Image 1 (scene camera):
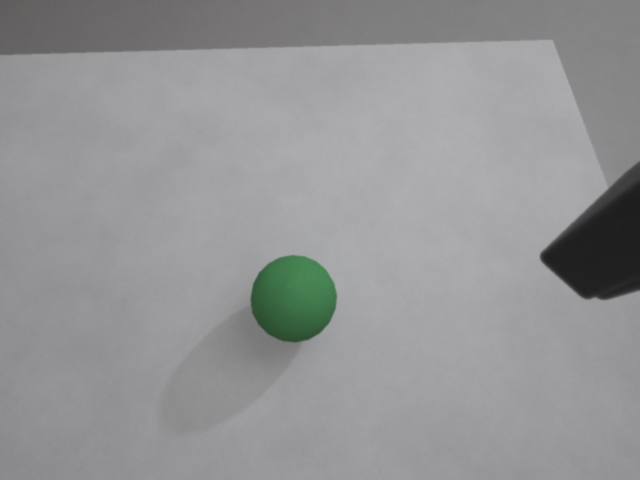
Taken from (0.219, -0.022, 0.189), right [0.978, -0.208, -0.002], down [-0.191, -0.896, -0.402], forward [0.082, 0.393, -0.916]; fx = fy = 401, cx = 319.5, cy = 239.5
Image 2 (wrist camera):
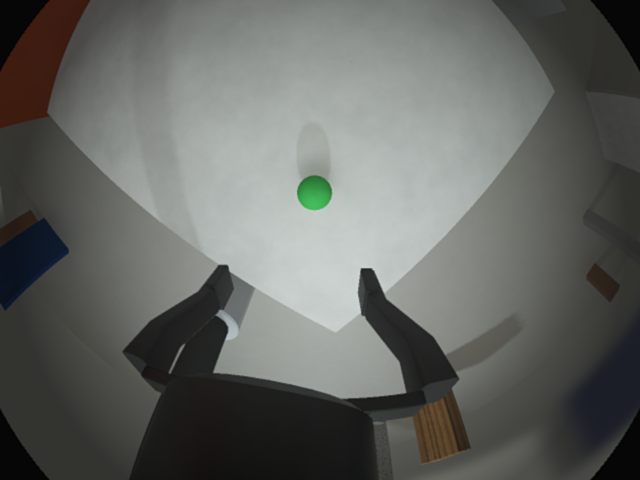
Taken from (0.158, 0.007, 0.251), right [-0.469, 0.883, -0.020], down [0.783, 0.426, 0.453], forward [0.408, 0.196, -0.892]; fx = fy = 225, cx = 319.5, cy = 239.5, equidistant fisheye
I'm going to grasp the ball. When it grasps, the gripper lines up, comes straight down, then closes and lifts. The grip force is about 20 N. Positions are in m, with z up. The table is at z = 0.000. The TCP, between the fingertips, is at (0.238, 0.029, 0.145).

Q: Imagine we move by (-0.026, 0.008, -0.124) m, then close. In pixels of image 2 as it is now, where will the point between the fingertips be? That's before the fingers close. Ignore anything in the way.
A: (325, 192)

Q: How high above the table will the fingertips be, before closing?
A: 0.021 m

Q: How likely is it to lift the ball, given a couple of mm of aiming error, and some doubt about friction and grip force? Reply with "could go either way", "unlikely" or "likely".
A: likely
